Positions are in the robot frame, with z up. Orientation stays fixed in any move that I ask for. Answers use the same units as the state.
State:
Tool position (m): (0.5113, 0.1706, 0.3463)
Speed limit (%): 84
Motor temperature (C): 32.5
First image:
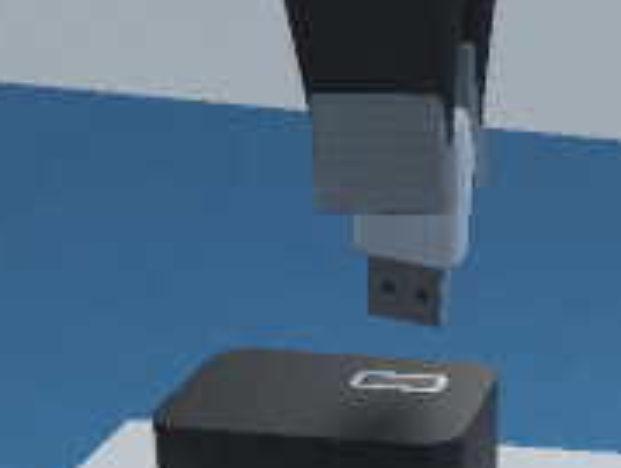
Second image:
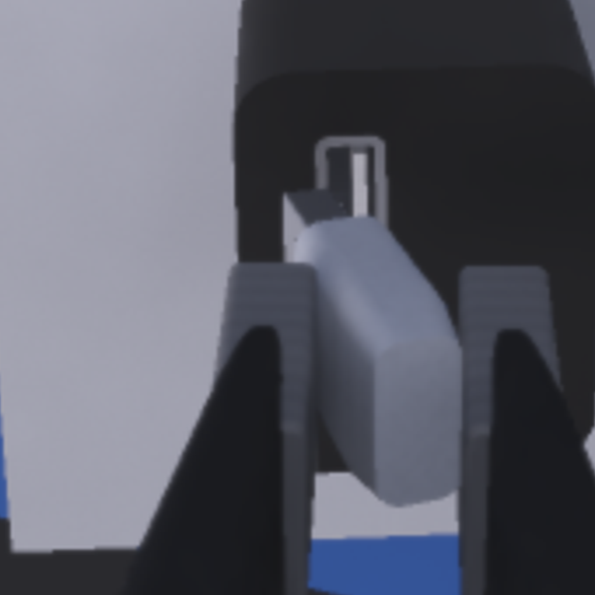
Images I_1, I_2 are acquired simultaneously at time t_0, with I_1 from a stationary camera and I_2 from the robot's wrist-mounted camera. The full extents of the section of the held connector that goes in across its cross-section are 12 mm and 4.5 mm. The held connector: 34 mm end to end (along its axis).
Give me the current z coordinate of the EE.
0.3463 m
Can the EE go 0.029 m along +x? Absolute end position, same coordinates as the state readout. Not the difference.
(0.5403, 0.1706, 0.3463)
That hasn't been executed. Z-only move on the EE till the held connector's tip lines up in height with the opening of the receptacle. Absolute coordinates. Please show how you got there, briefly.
Now at (0.5113, 0.1706, 0.3463)
Move by (0.0000, 0.0000, -0.0094)
x: 0.5113 + 0.0000 = 0.5113
y: 0.1706 + 0.0000 = 0.1706
z: 0.3463 - 0.0094 = 0.3369
Answer: (0.5113, 0.1706, 0.3369)
